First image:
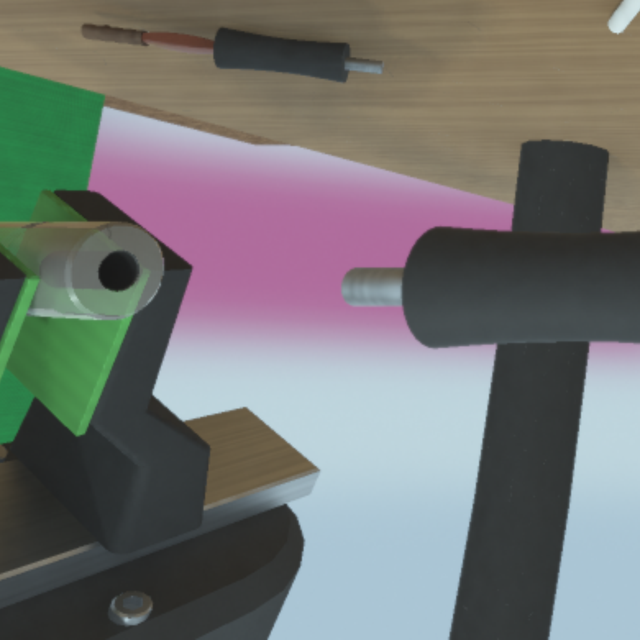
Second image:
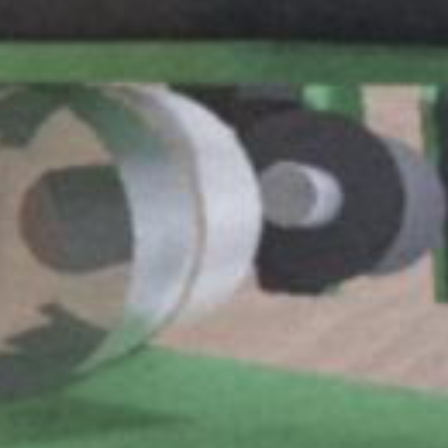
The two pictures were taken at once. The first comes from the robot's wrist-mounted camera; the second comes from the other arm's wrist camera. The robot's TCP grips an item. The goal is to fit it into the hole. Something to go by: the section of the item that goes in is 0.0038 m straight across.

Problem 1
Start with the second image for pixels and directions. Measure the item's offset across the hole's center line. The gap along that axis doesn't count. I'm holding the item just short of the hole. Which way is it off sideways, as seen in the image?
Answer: Right.
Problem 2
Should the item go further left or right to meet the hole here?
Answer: left
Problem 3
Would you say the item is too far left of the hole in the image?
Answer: No
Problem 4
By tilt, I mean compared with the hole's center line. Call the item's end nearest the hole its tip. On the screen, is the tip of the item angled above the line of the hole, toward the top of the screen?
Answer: Yes
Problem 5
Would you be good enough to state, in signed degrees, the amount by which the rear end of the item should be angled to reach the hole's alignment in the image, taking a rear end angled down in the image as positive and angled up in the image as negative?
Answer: -3°
